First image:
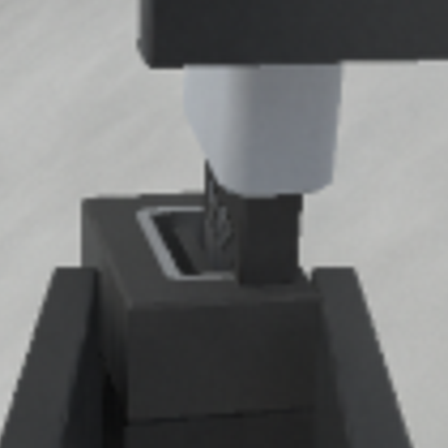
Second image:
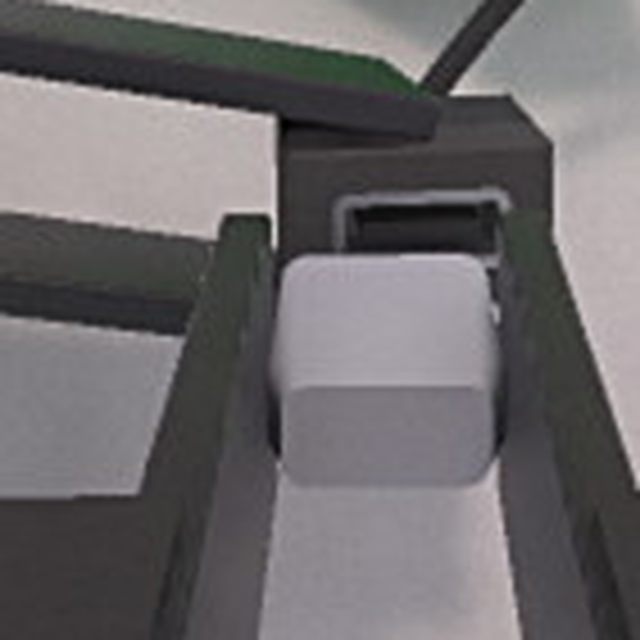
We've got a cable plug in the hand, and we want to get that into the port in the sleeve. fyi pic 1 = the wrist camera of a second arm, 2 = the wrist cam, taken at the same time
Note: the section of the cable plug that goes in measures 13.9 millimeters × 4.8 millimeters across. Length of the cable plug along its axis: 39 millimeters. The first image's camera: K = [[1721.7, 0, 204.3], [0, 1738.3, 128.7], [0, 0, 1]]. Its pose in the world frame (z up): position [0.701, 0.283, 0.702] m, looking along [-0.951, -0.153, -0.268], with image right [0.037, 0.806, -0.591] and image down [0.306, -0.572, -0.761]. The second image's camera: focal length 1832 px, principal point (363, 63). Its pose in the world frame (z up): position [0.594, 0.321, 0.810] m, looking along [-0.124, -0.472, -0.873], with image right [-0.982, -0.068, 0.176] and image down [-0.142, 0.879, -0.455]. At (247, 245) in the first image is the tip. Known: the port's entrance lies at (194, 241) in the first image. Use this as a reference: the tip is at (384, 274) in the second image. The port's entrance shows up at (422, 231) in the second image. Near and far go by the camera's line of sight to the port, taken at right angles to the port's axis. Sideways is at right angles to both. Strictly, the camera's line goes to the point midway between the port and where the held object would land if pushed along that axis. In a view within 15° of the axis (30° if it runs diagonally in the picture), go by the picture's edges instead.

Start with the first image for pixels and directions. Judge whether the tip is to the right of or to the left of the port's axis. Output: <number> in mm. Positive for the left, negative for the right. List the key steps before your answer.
Tip at (247, 245), port at (194, 241)
Gap along the axis ≈ 0.9 mm
Pushed straight in, it lands at (247, 255)
Its miss has a component of 53.2 px to the right
Scale that way ≈ 11.94 px/mm
Offset = 53.2 / 11.94 = 4.5 mm
Final answer: -4.5
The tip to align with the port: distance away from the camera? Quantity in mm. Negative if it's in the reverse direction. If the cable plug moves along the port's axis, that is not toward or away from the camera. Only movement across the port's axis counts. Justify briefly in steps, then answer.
The first image: tip at (247, 245), port at (194, 241)
The second image: tip at (384, 274), port at (422, 231)
Let g be the gap along the axis, d the offset away from the first image's camera, and s the offset to the right in the first image
s ≈ 4.5 mm
In the first image it looks -0.2 mm out along the axis: 0.93 g + 0.37 d - 0.01 s = -0.2
In the second image it looks -4.9 mm across the axis (right is positive): 0.79 d - 0.61 s = -4.9
Solving: g = 0.9 mm, d = -2.7 mm
Final answer: 2.7
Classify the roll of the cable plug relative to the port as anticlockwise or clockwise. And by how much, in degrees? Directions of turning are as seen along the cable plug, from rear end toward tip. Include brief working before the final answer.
Across its tip, its midline runs from (219, 247) to (275, 244)
Matched to the port, that would run from (219, 247) to (275, 244)
So it's rolled about 0°
Final answer: 0 degrees
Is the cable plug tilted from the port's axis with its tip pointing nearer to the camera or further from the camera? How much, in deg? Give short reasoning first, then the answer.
Tip at (247, 245)
10 mm back along its center line: (255, 134)
If it were straight, that would be at (251, 129)
The difference has a component of 3.9 px nearer to the camera
At about 3.83 px/mm, that's 3.9 / 3.83 = 1.0 mm
Its rear end leans asin(1.0 / 10) = 6° that way, so its tip points further from the camera
Final answer: further, 6 degrees
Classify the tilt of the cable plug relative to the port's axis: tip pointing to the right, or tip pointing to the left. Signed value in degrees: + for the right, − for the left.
-2
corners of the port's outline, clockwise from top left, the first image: (147, 213), (206, 210), (244, 272), (180, 276)
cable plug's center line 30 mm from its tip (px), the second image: (386, 392)
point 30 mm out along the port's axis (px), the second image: (473, 336)
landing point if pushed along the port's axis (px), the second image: (383, 271)
